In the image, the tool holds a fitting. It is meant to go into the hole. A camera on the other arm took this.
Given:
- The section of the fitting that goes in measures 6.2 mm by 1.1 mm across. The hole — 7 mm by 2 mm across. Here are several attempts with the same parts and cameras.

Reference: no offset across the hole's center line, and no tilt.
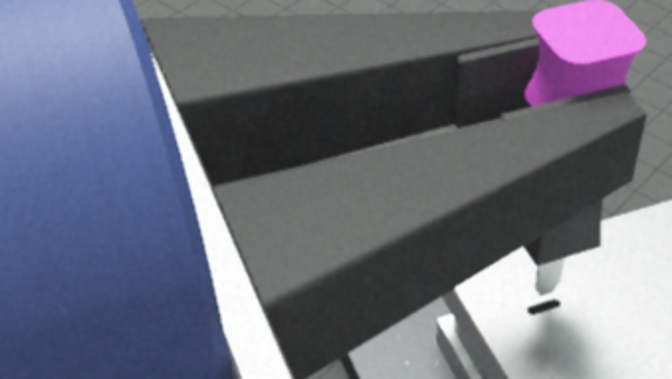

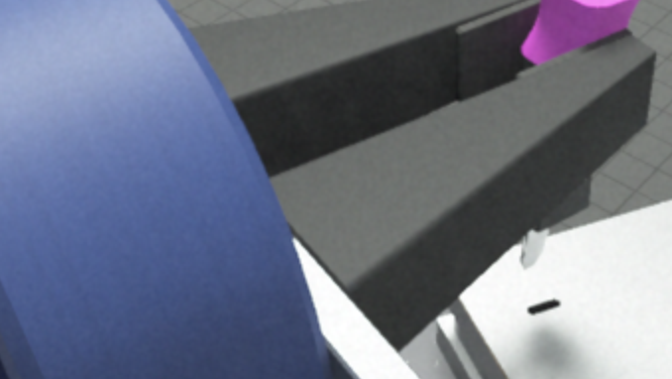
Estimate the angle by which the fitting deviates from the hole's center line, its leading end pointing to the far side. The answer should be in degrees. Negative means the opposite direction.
-5
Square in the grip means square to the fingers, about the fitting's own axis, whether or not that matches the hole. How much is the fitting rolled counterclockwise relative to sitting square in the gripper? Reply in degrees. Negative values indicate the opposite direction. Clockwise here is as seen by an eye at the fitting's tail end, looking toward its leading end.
+6
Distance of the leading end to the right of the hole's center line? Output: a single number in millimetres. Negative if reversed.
-4.1
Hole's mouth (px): (543, 306)
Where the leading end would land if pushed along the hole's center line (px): (523, 304)
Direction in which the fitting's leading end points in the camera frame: [-0.13, 0.77, 0.63]

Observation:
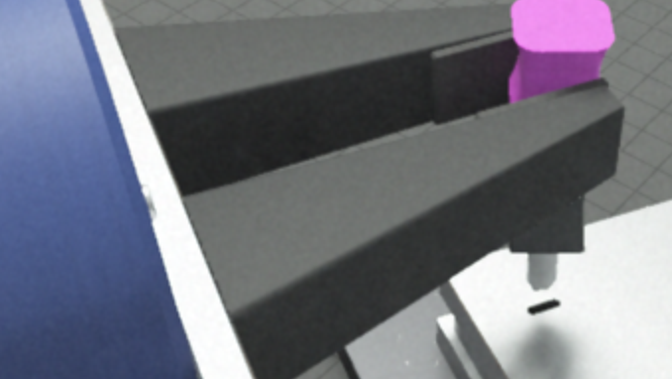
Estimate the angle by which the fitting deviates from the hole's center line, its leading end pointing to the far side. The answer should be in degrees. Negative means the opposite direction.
+1
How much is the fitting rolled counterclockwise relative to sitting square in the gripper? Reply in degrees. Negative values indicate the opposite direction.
-24
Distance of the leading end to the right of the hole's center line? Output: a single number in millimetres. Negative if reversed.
-1.2
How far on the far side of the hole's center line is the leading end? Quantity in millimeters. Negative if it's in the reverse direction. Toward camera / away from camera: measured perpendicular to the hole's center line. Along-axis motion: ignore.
-0.9
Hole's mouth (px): (543, 306)
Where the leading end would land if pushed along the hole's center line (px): (537, 308)
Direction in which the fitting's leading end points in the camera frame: [-0.01, 0.73, 0.69]

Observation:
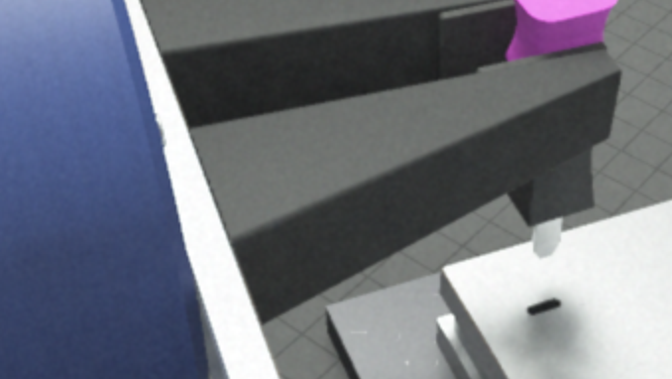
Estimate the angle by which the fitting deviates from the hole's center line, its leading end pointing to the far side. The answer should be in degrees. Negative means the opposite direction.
+1
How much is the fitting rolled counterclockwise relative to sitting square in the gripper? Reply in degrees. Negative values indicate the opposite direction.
0
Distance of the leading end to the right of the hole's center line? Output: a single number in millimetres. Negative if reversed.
-1.2
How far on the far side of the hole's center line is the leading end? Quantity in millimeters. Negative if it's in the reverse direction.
+7.3
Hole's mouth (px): (543, 306)
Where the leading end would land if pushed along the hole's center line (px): (542, 279)
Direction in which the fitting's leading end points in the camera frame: [0.01, 0.73, 0.69]
